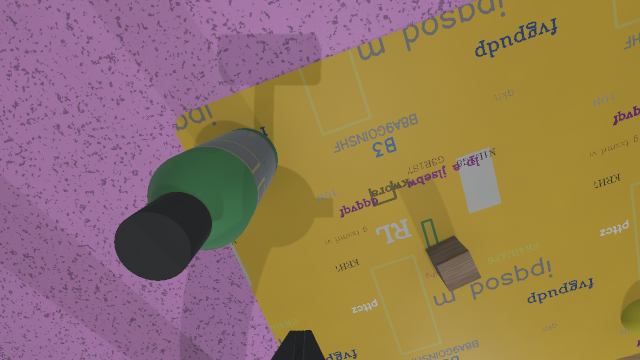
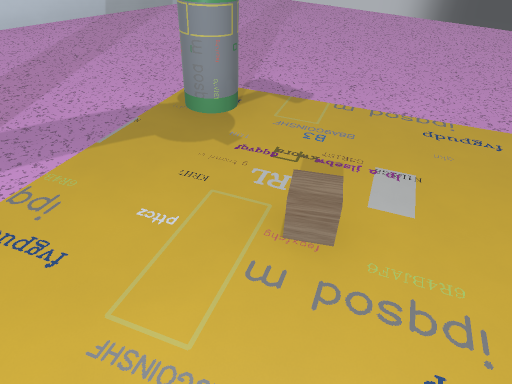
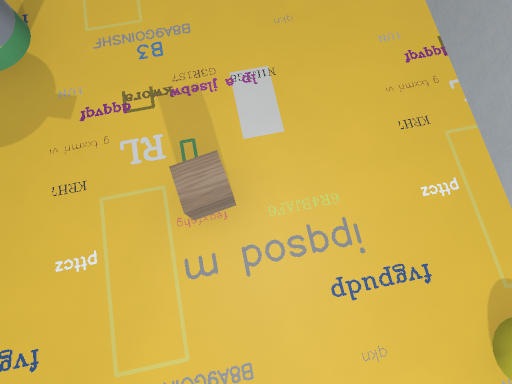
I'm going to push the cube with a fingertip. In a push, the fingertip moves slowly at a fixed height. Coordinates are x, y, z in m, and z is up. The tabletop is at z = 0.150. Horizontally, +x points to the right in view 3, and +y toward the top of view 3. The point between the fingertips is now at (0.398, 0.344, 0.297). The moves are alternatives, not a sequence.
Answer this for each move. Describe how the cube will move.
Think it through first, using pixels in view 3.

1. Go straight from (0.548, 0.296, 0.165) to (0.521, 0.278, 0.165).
Center of mass: (204, 187)
Path: (250, 169) to (206, 197)
Looking along the push, its line passes 0.006 m left of the center of mass.
Pushing on the left turns it clockwise.
Answer: It slides, and turns clockwise by about 30° (seen from above).

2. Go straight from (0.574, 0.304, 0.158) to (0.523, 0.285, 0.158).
Center of mass: (204, 187)
Path: (288, 160) to (210, 188)
The line of the push goes through the center of mass.
That leaves almost no lever to turn it.
Answer: It slides along with almost no turn.

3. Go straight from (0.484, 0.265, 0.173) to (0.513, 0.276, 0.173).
Center of mass: (204, 187)
Path: (138, 215) to (190, 197)
Looking along the push, its line passes 0.006 m right of the center of mass.
Pushing on the right turns it counterclockwise.
Answer: It slides, and turns counterclockwise by about 15° (seen from above).

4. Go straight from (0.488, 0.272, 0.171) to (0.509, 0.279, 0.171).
Center of mass: (204, 187)
Path: (148, 205) to (185, 192)
Looking along the push, its line passes 0.001 m right of the center of mass.
That leaves almost no lever to turn it.
Answer: It slides along with almost no turn.

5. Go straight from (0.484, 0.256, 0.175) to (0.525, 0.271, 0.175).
Center of mass: (204, 187)
Path: (135, 231) to (209, 205)
Looking along the push, its line passes 0.014 m right of the center of mass.
Pushing on the right turns it counterclockwise.
Answer: It slides, and turns counterclockwise by about 40° (seen from above).

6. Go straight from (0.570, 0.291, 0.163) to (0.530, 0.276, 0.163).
Center of mass: (204, 187)
Path: (283, 177) to (220, 200)
Looking along the push, its line passes 0.011 m left of the center of mass.
Pushing on the left turns it clockwise.
Answer: It slides, and turns clockwise by about 35° (seen from above).

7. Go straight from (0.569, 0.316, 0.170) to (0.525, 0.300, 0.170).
Center of mass: (204, 187)
Path: (282, 135) to (211, 160)
Looking along the push, its line passes 0.013 m right of the center of mass.
Pushing on the right turns it counterclockwise.
Answer: It slides, and turns counterclockwise by about 25° (seen from above).
